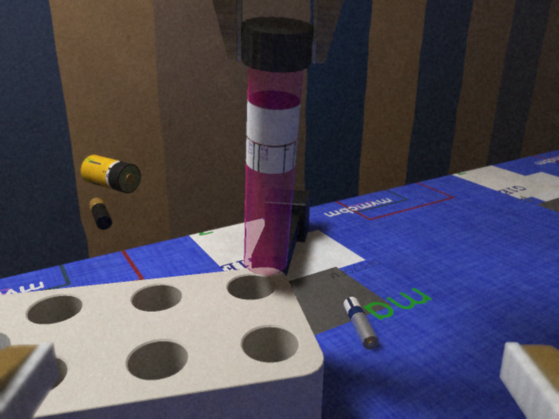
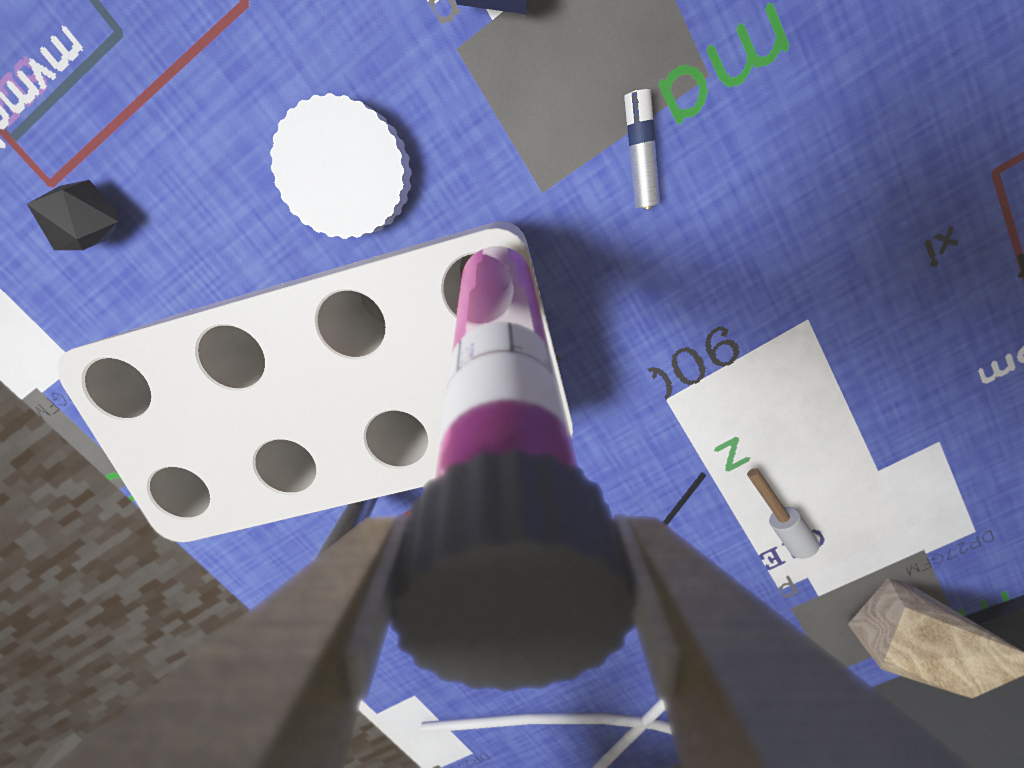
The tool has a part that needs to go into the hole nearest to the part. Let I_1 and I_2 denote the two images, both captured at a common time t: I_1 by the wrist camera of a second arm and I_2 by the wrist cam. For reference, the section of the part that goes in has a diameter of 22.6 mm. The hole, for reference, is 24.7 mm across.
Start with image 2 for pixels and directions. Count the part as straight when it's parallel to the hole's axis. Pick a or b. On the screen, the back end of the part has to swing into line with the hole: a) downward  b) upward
b
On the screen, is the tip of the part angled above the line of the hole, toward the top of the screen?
Yes
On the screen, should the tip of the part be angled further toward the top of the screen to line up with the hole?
No
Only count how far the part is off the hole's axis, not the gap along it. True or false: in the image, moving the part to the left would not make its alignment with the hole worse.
True
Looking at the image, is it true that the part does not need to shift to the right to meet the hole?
Yes
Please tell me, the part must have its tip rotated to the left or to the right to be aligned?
To the right.
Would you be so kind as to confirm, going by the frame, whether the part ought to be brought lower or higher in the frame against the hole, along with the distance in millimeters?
Lower, 5 mm
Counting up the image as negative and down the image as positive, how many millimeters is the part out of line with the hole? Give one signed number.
-5 mm
